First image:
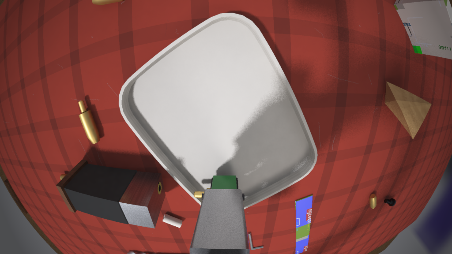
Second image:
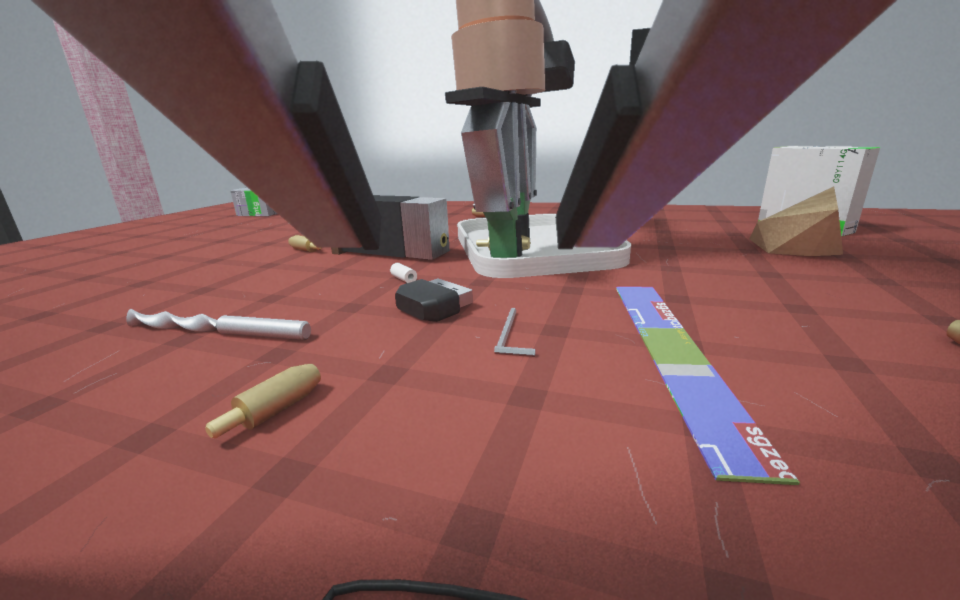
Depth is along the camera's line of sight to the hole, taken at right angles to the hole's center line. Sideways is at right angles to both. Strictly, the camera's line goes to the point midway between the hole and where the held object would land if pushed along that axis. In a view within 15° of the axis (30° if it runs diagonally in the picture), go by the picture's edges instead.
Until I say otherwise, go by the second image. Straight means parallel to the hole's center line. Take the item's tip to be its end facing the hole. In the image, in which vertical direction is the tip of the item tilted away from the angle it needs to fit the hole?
Down
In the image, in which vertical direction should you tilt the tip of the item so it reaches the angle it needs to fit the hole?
Up
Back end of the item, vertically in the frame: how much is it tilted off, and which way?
4.0°, up
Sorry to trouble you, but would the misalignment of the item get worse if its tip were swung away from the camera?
No
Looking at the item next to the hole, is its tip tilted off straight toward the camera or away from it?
Its tip is tilted off toward the camera.
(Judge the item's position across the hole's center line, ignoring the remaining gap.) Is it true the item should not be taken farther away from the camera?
No
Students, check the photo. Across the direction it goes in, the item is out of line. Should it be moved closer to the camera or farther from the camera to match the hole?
Farther
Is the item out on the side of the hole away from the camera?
No
